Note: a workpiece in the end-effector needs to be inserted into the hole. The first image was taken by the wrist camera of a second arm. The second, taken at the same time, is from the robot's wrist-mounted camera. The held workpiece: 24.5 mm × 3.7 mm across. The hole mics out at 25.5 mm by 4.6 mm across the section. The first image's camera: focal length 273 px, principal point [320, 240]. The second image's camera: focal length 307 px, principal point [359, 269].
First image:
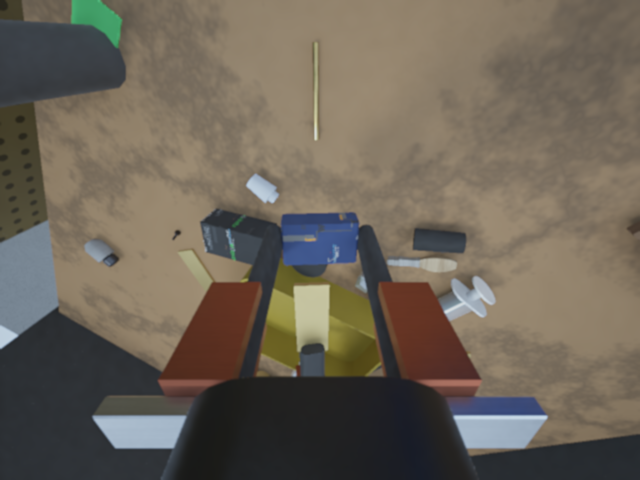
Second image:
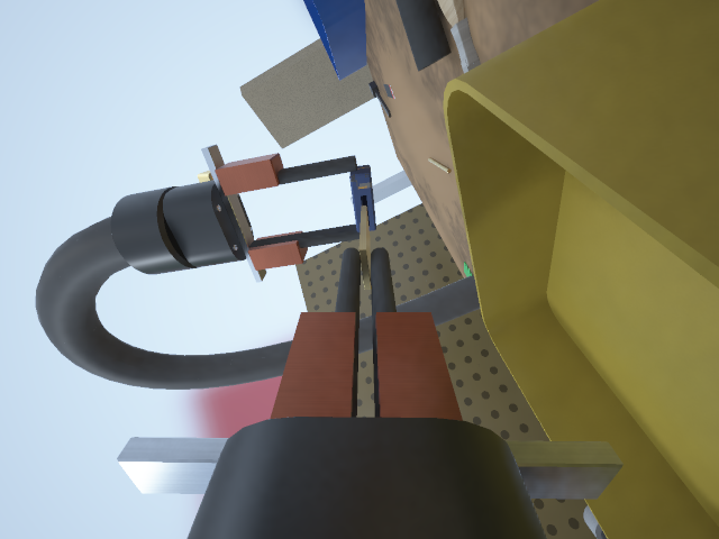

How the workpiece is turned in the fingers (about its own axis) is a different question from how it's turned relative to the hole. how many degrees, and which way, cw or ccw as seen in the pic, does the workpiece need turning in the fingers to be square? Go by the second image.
6.3° cw
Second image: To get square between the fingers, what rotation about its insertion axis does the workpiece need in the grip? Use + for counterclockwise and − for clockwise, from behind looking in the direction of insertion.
-6.3°
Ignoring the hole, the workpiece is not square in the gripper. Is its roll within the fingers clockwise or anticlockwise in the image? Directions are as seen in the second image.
Anticlockwise
